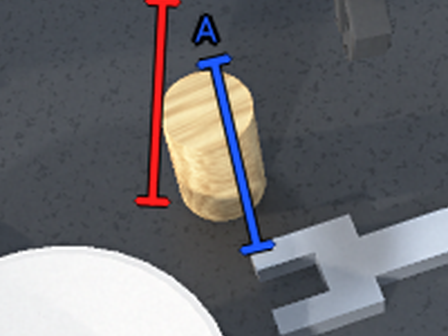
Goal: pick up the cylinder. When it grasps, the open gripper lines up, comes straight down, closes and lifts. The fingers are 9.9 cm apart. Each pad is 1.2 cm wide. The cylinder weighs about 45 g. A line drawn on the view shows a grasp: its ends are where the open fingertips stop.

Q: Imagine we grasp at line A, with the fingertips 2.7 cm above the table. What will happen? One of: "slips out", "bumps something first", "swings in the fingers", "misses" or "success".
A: success
